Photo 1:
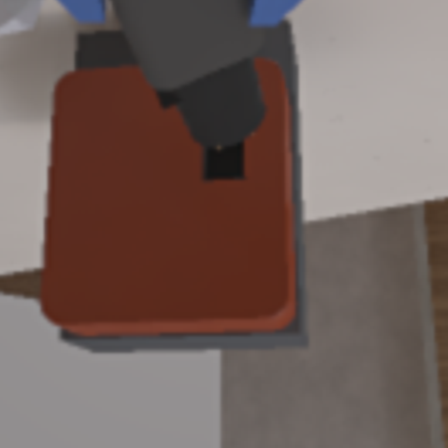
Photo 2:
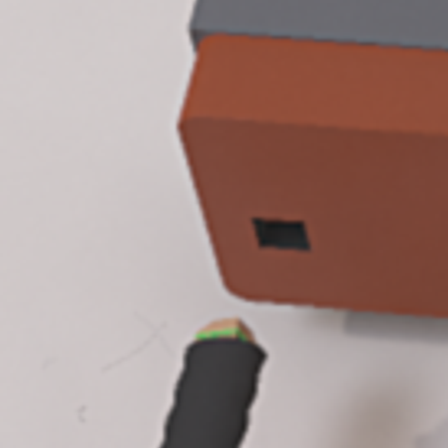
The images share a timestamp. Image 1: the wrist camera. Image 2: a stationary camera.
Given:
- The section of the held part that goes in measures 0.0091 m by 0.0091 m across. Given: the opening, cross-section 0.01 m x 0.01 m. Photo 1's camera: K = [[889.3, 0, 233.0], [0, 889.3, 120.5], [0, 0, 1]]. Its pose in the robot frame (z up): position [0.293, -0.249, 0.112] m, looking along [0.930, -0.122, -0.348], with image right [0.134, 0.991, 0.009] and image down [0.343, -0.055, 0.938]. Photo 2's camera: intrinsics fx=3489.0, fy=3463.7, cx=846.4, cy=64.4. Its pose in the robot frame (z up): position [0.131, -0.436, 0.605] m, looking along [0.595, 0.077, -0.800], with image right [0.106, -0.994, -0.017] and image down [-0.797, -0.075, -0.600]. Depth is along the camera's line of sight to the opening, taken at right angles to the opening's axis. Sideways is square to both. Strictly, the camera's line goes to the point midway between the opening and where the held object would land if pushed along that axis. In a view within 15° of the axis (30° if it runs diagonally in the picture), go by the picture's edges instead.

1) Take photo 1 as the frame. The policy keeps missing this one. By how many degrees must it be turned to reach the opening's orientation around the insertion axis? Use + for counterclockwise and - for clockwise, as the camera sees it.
-22°

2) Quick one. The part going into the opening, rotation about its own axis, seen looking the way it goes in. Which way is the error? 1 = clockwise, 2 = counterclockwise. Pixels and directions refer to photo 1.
2

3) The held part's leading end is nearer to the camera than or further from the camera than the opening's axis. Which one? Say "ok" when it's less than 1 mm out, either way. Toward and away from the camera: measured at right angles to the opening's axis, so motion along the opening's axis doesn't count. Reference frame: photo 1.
nearer

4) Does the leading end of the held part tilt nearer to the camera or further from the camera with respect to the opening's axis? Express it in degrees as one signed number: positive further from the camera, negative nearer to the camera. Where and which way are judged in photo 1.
0
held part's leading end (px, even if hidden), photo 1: (230, 128)
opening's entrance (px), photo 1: (223, 159)
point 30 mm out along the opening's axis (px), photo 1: (202, 115)
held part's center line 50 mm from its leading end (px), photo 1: (193, 26)
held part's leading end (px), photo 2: (233, 326)
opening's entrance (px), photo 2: (281, 234)
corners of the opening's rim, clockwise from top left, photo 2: (252, 218), (303, 222), (310, 251), (260, 247)
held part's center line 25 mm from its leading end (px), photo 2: (203, 438)
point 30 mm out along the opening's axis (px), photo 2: (249, 365)
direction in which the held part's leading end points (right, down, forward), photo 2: [0.12, -0.79, 0.59]
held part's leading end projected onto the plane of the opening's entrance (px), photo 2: (257, 232)
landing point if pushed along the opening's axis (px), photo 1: (243, 158)
